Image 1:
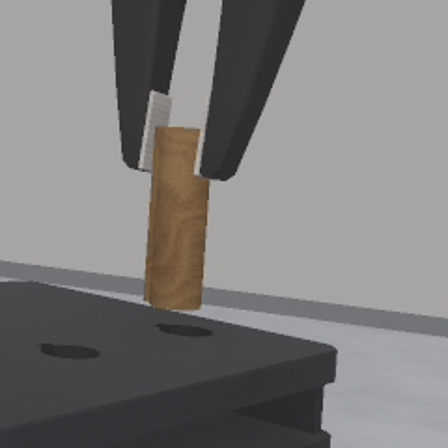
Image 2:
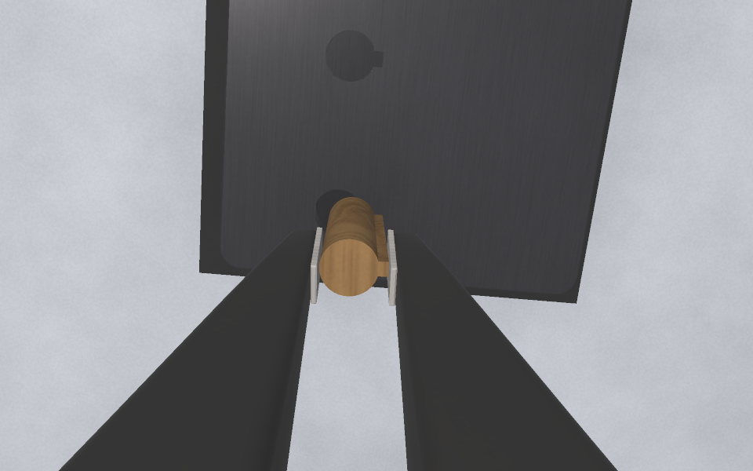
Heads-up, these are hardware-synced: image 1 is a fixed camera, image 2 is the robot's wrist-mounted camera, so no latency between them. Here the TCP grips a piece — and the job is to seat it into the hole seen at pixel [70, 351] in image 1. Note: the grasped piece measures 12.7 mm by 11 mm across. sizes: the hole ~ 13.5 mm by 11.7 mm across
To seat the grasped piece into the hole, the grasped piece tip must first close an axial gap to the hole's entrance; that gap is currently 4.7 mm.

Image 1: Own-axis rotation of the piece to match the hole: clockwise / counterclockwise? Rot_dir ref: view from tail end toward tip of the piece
clockwise
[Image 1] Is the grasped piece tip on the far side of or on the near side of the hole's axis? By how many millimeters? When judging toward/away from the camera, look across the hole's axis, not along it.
far side, 32 mm
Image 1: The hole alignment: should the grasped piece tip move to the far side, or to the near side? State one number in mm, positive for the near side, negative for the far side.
32
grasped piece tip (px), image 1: (174,305)
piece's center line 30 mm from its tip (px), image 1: (184,165)
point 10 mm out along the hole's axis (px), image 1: (73,299)
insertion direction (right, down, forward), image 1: [-0.06, 1.00, 0.05]
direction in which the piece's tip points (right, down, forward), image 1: [-0.06, 1.00, 0.05]
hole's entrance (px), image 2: (350,56)
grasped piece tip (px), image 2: (351,219)
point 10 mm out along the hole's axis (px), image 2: (349,56)
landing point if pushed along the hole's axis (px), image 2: (352,215)
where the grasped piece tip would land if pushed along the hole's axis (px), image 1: (173,327)
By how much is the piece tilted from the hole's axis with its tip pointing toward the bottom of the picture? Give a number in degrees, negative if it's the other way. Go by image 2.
0
